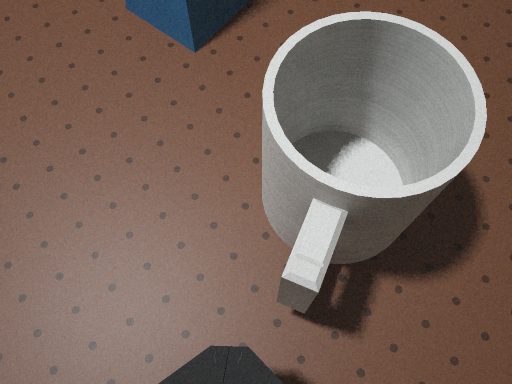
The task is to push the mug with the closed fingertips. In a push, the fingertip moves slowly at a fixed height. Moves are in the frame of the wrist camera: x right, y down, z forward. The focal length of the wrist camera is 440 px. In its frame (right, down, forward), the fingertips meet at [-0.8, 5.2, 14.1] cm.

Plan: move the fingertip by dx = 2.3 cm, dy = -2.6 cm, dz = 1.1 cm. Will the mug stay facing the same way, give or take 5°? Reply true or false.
true
